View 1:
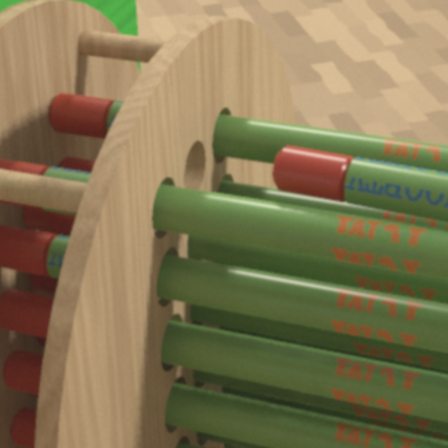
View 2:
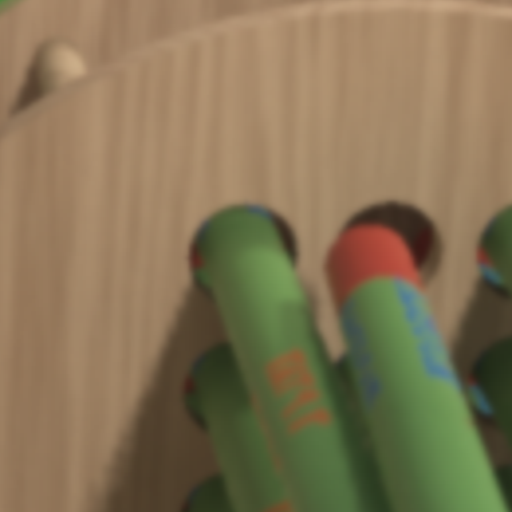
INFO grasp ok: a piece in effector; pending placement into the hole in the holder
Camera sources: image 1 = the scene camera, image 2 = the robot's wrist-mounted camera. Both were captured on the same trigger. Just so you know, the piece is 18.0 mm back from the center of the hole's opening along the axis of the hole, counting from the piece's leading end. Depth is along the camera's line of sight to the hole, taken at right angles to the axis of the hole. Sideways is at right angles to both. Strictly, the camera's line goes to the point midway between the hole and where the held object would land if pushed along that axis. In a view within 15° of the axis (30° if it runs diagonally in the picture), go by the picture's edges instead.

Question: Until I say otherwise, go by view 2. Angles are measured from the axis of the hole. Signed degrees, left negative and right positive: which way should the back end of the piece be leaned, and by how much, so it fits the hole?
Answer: +3°
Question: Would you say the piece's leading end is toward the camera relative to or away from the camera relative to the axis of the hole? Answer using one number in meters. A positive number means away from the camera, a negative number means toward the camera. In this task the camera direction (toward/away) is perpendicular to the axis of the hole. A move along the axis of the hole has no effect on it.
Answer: -0.0086
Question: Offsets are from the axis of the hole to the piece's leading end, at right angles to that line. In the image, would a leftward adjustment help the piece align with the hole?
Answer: No
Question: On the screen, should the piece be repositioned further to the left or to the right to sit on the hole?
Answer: It should be repositioned further to the right.
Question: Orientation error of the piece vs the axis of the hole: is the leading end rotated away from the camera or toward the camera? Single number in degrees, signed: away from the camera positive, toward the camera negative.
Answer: 2
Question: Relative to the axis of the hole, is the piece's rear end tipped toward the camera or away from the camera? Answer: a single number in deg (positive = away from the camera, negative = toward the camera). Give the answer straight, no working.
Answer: -2
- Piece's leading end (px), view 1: [279, 167]
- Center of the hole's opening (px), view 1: [194, 170]
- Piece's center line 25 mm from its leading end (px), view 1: [422, 193]
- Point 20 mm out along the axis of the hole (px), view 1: [301, 186]
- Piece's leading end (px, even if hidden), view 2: [365, 262]
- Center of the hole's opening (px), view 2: [387, 253]
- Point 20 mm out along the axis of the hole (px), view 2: [432, 337]
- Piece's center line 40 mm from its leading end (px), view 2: [431, 458]
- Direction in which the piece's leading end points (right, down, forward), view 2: [-0.02, -0.30, 0.95]
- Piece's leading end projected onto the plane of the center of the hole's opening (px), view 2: [329, 190]
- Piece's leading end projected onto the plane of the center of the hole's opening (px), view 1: [180, 152]
